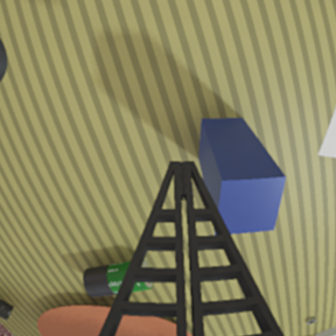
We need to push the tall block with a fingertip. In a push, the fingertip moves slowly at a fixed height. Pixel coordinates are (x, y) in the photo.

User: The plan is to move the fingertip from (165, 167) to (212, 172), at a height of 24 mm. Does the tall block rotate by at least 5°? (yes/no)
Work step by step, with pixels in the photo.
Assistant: In the photo, it goes mostly right.
The center of mass is at (232, 166). Projected to the push's height, it's at (226, 152).
The push's line passes below the center of mass.
Pushing right, below the center of mass, turns it counterclockwise.
Answer: yes
